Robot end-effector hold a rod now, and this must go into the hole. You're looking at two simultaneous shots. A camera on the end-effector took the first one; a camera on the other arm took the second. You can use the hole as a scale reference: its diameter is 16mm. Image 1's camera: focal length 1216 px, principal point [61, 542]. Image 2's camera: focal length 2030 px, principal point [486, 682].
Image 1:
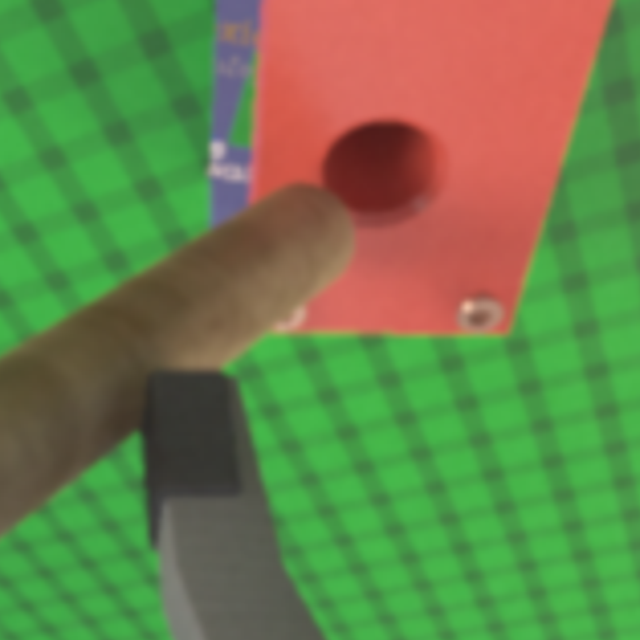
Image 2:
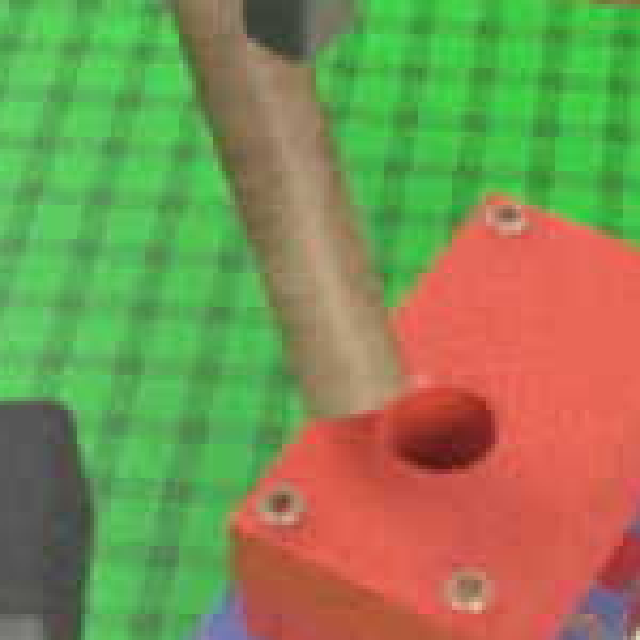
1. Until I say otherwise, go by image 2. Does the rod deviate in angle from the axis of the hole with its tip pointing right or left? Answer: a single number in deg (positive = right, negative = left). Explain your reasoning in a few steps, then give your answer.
Tip at [357, 398]
50 mm back along its center line: [242, 43]
If it were straight, that would be at [335, 121]
The difference has a component of 96.8 px left
At about 8.0 px/mm, that's 96.8 / 8.0 = 12.1 mm
Its rear end leans asin(12.1 / 50) = 14° that way, so its tip points right
Final answer: 14
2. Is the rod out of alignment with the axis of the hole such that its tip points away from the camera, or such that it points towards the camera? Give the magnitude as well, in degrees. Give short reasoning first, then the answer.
If it were straight, the rod would be seen about 41° from end-on
It's seen about 74° from end-on
Its rear end leans 74 - 41 = 33° away from the camera, so its tip points towards the camera
Final answer: towards, 33°
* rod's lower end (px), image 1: [303, 236]
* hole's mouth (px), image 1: [378, 175]
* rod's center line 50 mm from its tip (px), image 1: [109, 369]
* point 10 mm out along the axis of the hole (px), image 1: [383, 222]
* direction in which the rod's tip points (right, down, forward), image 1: [0.58, -0.47, 0.66]
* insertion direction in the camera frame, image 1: [0.09, -0.81, 0.58]
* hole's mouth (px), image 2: [442, 421]
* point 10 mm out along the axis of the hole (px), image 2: [440, 374]
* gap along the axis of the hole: 5.6 mm
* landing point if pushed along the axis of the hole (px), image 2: [359, 424]
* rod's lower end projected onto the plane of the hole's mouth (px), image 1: [302, 211]
